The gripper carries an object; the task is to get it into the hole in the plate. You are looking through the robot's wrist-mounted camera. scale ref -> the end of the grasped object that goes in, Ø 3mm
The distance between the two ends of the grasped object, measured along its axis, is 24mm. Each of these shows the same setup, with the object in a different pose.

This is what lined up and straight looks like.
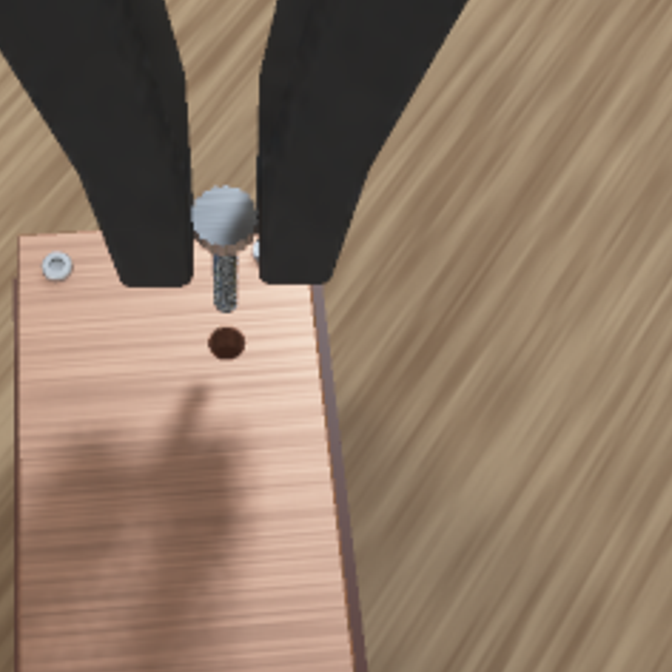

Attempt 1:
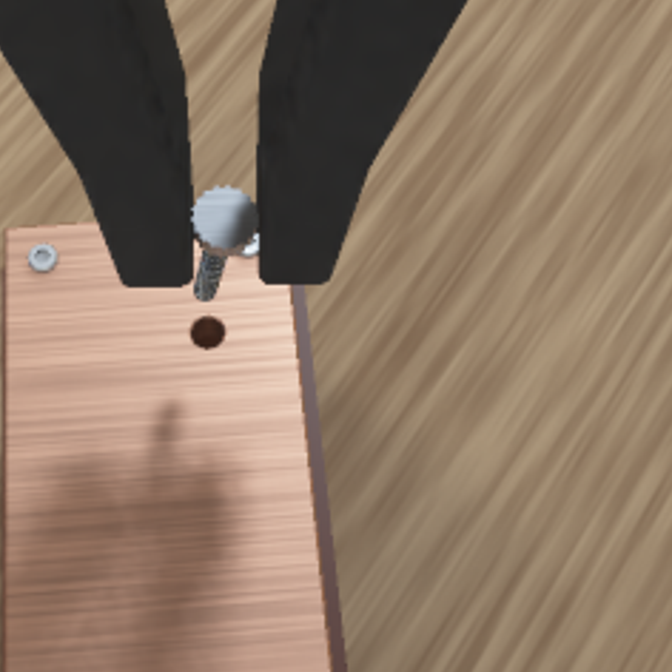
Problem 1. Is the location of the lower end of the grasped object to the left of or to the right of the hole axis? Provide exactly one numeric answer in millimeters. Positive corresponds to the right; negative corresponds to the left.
-0.1
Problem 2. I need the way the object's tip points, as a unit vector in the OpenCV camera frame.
[-0.11, 0.40, 0.91]

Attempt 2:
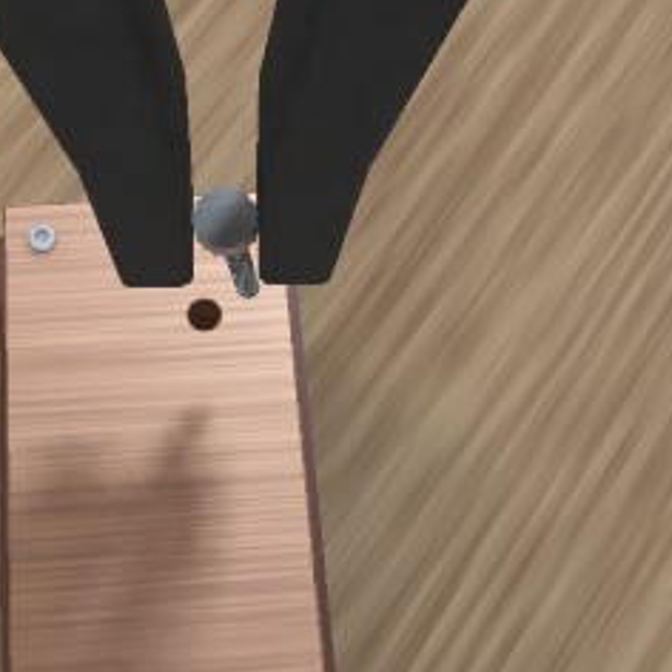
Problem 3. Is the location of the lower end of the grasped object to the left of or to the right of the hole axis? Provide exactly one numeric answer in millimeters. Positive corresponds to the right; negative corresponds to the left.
5.3
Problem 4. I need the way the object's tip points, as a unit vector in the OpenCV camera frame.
[0.11, 0.38, 0.92]

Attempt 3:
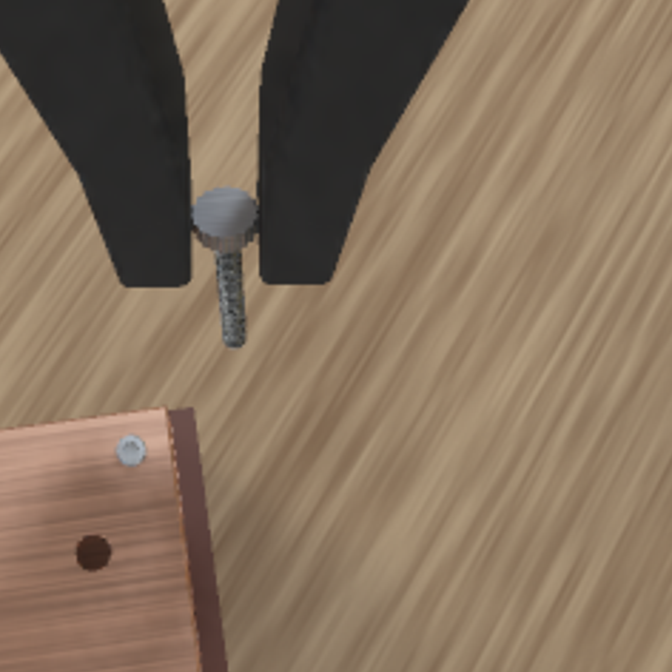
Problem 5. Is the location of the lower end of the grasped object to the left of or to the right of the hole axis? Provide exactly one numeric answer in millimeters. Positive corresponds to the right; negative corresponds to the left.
18.2
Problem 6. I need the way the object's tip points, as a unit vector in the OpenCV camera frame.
[0.04, 0.65, 0.76]

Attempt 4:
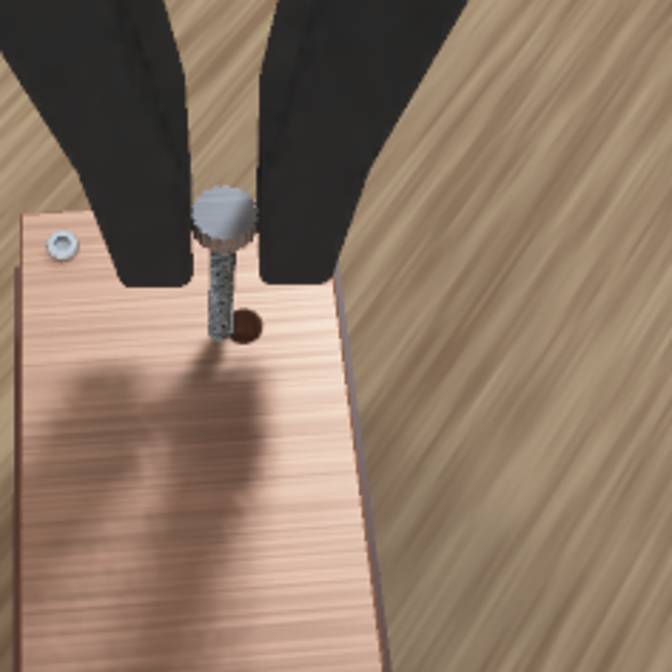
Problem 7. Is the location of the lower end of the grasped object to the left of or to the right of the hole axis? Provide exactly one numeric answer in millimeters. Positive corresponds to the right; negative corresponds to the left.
-2.9
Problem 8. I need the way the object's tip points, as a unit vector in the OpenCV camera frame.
[-0.03, 0.62, 0.79]

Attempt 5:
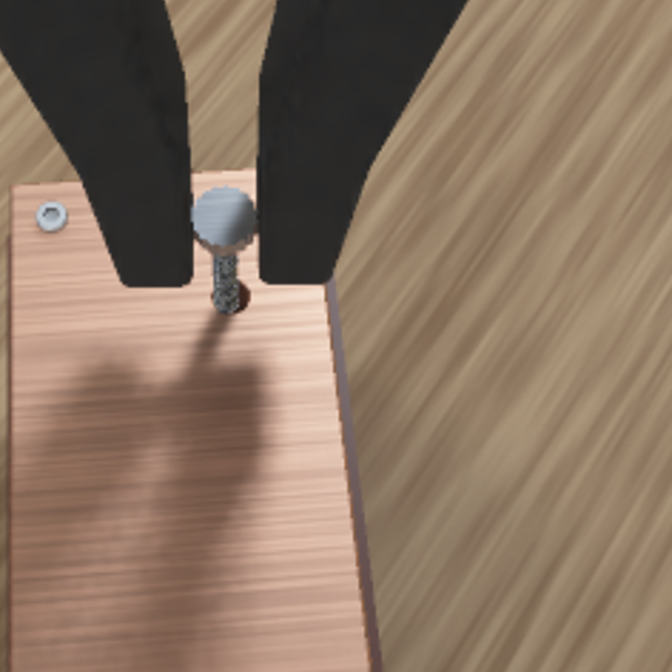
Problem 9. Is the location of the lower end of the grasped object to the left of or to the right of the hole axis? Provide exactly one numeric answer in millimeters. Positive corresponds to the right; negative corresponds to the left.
-0.6
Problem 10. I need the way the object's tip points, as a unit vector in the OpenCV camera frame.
[0.00, 0.46, 0.89]

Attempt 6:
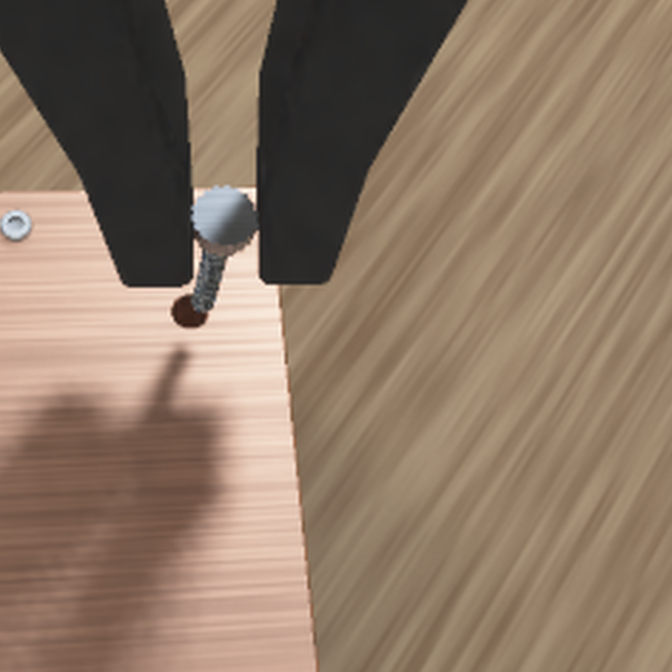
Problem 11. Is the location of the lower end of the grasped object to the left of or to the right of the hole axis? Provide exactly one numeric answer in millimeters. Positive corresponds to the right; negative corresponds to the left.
1.3
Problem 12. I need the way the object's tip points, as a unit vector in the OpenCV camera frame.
[-0.12, 0.46, 0.88]

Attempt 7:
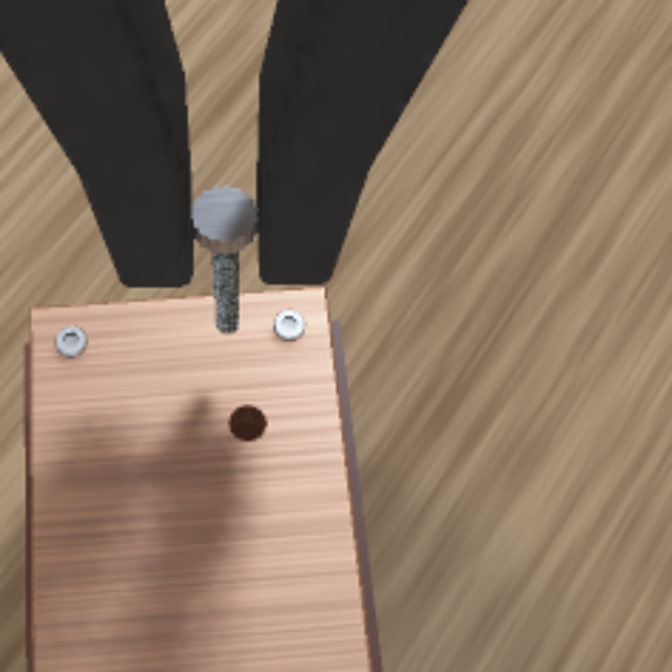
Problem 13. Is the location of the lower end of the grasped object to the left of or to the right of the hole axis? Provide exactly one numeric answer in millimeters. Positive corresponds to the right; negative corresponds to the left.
-2.5
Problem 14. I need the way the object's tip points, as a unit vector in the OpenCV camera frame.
[0.01, 0.58, 0.82]
